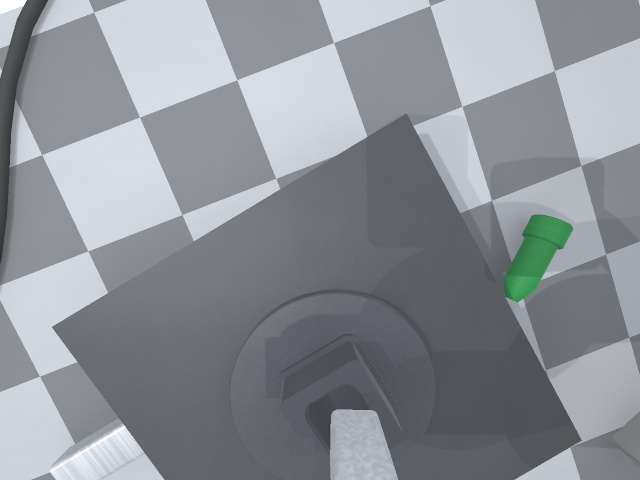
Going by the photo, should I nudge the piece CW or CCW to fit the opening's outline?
Nudge it 32° CCW.
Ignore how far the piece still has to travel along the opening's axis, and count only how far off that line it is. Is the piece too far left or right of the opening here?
right
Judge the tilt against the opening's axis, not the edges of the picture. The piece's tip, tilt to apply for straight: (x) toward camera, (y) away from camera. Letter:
x
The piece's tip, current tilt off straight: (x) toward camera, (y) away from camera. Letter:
y
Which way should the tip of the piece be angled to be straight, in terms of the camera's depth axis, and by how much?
Toward the camera, 5°
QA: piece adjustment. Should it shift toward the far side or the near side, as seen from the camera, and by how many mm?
Far side, 0.7 mm
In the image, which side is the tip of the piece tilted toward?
Right
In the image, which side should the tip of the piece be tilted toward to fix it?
Left
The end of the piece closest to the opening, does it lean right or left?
It leans right.
